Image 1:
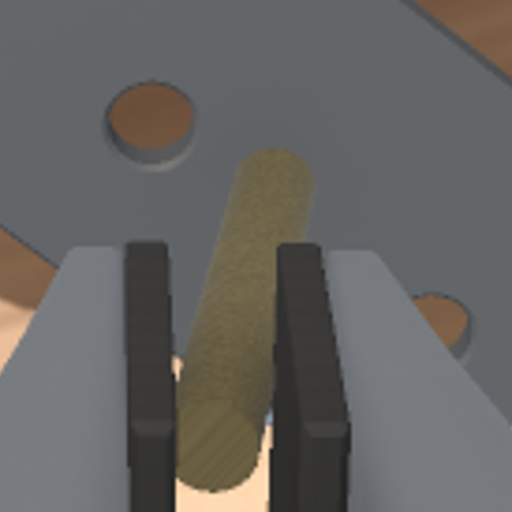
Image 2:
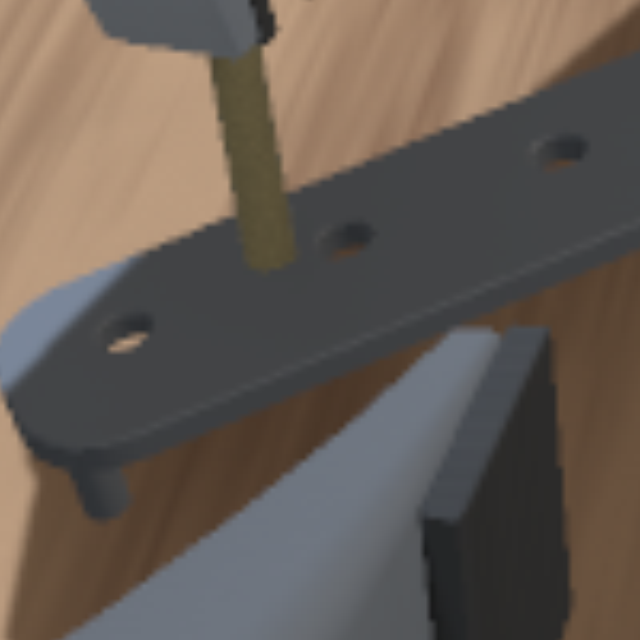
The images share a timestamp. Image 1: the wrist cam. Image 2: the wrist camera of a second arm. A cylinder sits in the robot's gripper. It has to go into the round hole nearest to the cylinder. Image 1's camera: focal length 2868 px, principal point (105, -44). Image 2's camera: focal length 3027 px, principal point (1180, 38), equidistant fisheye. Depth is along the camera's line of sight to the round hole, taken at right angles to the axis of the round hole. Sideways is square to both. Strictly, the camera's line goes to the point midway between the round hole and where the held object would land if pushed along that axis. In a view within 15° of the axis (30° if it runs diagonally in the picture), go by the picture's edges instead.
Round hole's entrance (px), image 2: (342, 239)
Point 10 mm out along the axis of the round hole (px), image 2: (318, 159)
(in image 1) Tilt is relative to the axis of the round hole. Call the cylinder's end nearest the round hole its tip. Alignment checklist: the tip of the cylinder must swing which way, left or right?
left
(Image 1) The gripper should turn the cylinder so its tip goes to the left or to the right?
So the tip goes to the left.
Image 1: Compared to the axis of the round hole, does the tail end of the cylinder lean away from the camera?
No
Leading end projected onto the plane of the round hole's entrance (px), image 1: (271, 166)
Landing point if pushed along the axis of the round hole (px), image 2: (279, 282)
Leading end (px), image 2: (271, 257)
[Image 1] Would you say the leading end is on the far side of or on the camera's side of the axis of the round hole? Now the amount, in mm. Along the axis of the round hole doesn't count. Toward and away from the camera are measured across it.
Far side, 3.6 mm
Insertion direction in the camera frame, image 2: [0.08, 0.83, 0.55]
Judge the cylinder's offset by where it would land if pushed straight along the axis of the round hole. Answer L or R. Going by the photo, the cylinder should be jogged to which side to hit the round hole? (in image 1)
L
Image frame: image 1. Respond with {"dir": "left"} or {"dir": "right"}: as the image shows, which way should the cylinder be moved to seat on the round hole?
{"dir": "left"}
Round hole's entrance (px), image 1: (151, 126)
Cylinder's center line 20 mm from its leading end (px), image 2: (238, 76)
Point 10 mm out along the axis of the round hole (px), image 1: (154, 187)
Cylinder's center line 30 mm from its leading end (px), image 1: (223, 392)
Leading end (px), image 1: (274, 185)
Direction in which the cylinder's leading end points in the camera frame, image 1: [0.15, -0.31, 0.94]
